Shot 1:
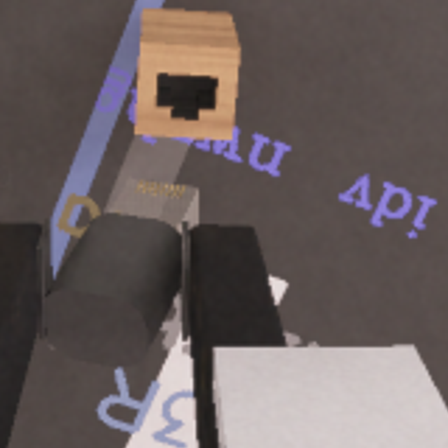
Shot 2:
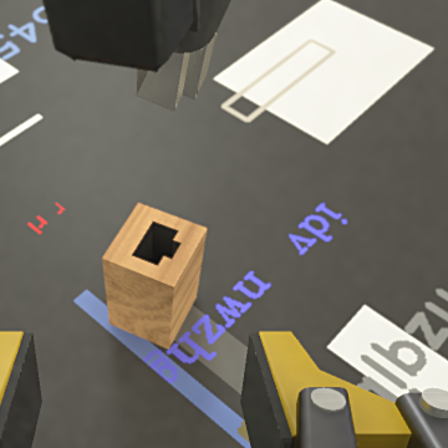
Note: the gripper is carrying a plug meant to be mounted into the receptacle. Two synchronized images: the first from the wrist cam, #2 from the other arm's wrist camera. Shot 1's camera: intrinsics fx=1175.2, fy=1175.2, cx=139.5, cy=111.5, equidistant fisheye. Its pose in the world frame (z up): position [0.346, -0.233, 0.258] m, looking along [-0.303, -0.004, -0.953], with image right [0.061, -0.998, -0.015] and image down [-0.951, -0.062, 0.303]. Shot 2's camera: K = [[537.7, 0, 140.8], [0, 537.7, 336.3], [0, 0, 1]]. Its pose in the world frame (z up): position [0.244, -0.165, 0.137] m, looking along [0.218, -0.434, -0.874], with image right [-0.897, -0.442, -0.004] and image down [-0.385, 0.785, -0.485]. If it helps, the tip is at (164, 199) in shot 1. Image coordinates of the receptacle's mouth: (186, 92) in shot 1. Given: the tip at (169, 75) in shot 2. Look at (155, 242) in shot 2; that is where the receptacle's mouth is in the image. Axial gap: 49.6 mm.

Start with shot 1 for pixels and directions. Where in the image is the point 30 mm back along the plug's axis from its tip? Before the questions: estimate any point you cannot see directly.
(106, 306)
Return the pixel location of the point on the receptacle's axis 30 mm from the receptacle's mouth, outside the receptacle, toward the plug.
(190, 140)
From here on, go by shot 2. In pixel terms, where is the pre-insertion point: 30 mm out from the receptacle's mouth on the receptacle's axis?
(158, 146)
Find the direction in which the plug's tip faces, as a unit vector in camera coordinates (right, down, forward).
[-0.04, 0.18, 0.98]
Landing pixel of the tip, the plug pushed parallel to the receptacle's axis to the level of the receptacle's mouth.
(160, 261)
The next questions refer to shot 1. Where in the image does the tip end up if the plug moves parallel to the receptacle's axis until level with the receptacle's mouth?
(163, 107)
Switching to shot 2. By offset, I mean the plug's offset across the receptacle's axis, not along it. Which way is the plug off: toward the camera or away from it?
Toward the camera, 5.6 mm.
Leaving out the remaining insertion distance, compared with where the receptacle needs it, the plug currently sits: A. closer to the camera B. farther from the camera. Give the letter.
A
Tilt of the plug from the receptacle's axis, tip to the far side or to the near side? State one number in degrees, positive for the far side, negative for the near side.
18
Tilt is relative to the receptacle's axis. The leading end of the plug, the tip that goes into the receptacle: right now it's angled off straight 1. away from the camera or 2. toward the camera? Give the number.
1
